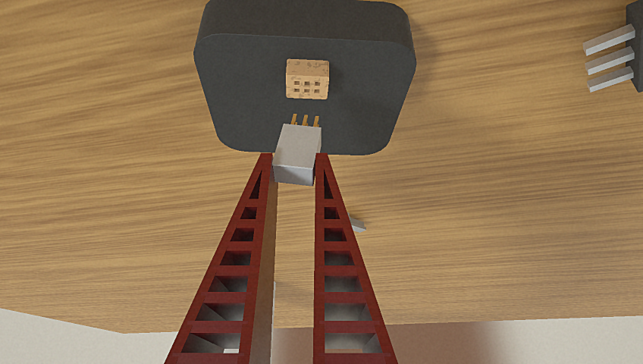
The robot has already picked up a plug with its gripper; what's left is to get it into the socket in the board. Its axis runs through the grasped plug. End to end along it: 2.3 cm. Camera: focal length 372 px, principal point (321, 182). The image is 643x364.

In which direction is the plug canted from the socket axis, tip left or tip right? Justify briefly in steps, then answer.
Tip at (306, 120)
20 mm back along its center line: (295, 167)
If it were straight, that would be at (304, 173)
The difference has a component of 10.0 px left
At about 3.45 px/mm, that's 10.0 / 3.45 = 2.9 mm
Its tail end leans asin(2.9 / 20) = 8° that way, so its tip points right
So: right
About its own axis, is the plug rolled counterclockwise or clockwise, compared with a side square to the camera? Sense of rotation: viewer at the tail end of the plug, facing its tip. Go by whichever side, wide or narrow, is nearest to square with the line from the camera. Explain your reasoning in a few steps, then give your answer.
Across its tip, its midline runs from (293, 119) to (318, 121)
Square to the camera, that would run from (294, 117) to (318, 123)
So it's rolled about 11° counterclockwise
So: counterclockwise
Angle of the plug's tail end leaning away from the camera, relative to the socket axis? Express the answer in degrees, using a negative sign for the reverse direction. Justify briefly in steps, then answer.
If it were straight, the plug would be seen about 51° from end-on
It's seen about 43° from end-on
Its tail end leans 51 - 43 = 8° toward the camera, so its tip points away from the camera
So: -8
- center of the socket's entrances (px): (307, 87)
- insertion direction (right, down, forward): [0.00, -0.87, 0.50]
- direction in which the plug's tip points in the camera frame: [0.14, -0.78, 0.62]
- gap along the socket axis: 14.9 mm
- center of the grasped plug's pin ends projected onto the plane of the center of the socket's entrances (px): (307, 85)
